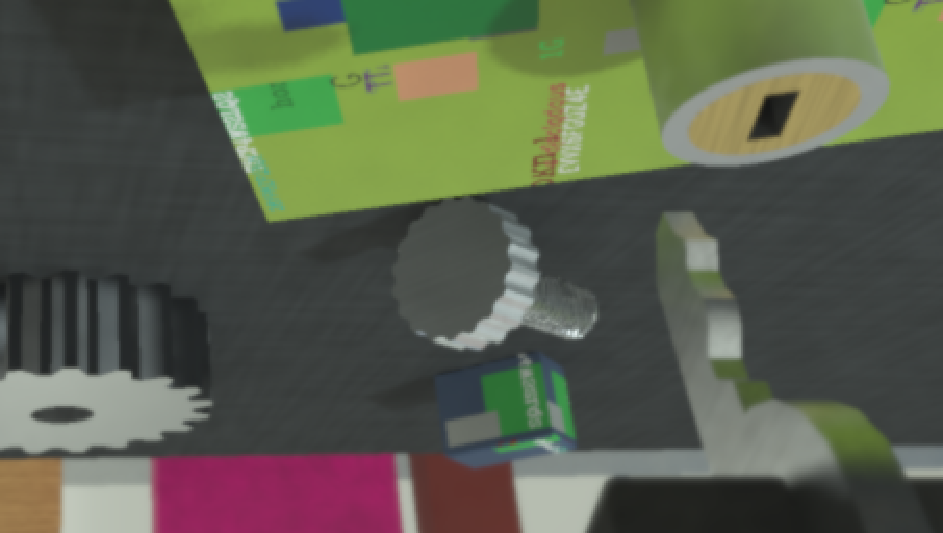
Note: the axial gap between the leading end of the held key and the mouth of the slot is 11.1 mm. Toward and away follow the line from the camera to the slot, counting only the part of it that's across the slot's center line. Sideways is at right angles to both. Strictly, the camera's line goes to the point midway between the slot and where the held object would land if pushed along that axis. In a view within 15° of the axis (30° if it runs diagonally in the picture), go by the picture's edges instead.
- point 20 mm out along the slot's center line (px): (837, 349)
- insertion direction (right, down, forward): [-0.07, -0.91, 0.41]
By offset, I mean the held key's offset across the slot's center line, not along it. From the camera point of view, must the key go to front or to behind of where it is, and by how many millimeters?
To behind, 9.8 mm
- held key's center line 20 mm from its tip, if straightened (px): (736, 495)
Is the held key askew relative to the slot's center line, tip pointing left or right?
left
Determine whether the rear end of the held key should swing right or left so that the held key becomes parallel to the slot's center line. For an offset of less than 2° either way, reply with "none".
left
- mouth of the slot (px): (772, 116)
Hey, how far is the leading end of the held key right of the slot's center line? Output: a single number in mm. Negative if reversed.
-8.8
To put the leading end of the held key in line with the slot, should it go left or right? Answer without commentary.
right
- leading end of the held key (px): (674, 222)
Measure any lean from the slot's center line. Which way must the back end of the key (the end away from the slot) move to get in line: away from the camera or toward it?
Away from the camera
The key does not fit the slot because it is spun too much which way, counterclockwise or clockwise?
clockwise
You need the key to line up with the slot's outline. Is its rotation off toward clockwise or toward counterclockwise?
It's off toward clockwise.
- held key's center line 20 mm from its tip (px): (748, 456)
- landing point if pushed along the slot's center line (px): (644, 91)
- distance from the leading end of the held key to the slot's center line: 13.2 mm
